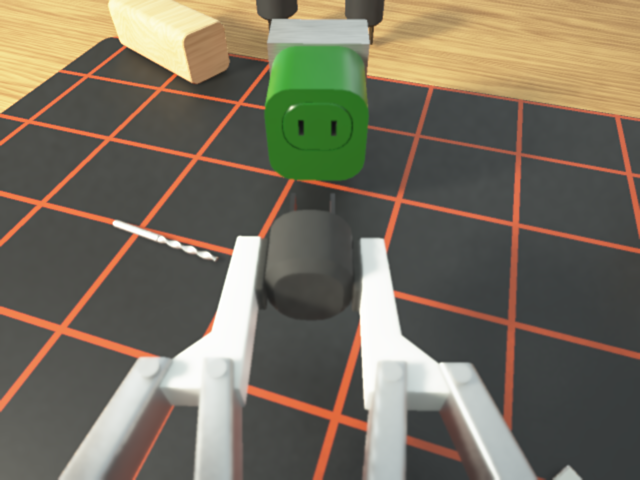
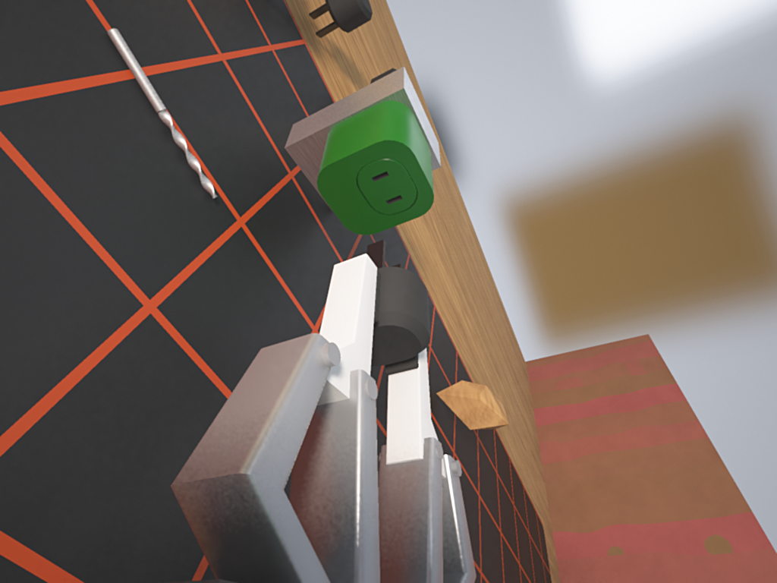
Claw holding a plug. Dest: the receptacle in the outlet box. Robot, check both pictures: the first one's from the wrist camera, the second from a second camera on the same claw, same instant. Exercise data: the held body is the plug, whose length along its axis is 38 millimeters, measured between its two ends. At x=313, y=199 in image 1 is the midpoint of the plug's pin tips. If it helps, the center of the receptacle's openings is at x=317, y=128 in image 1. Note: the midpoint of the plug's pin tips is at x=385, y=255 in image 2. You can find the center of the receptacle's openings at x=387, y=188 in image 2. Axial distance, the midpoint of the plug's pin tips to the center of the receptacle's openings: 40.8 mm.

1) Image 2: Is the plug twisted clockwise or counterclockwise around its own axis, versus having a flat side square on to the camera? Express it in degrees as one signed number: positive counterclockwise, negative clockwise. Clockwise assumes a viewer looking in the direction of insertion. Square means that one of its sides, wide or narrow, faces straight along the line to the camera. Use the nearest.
+29
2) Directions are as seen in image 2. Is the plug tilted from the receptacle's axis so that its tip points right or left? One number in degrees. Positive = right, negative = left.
0
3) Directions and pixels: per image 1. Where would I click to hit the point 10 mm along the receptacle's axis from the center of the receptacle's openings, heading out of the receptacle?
x=316, y=143
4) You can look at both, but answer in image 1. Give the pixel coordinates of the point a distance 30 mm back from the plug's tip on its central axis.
x=310, y=273
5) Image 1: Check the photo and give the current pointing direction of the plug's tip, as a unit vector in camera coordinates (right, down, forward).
[0.02, -0.75, 0.66]
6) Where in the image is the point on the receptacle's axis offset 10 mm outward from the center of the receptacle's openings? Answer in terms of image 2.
x=386, y=203
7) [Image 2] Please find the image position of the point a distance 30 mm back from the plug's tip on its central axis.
x=382, y=323
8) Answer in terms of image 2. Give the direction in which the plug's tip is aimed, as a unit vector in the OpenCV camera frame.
[0.02, -0.75, 0.66]
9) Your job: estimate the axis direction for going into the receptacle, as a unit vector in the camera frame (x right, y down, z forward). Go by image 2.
[0.02, -0.75, 0.66]
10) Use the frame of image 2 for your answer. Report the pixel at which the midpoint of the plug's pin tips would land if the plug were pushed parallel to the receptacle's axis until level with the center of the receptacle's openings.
x=388, y=187
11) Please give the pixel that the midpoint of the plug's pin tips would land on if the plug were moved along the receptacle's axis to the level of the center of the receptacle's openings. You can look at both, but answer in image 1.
x=316, y=126
